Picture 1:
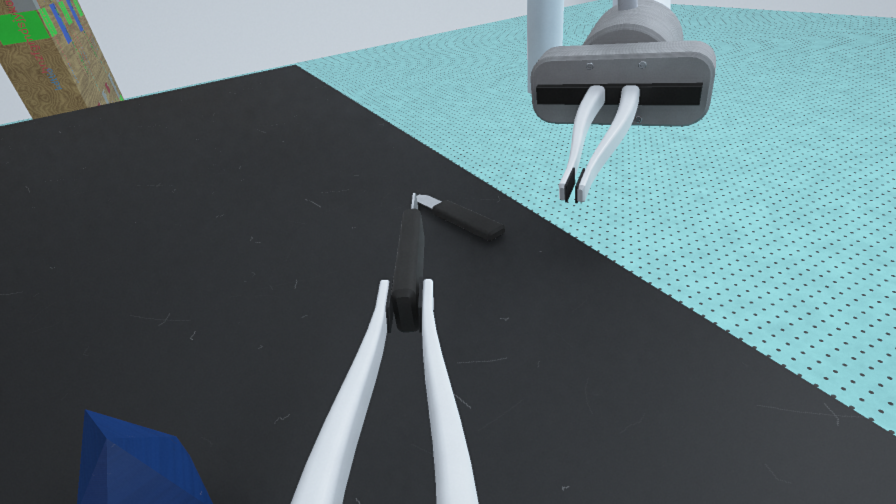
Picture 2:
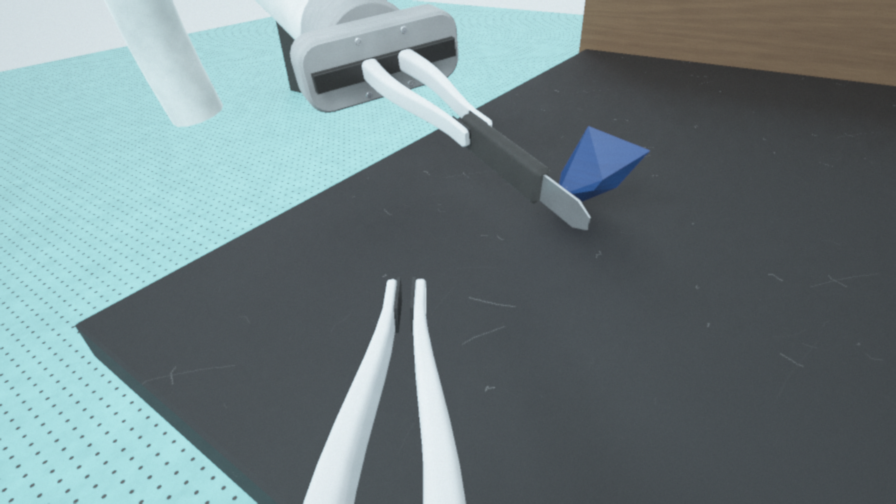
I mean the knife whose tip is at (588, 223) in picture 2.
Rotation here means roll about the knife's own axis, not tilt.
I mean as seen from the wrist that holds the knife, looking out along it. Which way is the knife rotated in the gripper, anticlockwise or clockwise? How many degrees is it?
6° anticlockwise

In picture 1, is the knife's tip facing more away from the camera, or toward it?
Away

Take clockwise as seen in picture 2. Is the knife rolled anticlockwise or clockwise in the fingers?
Clockwise
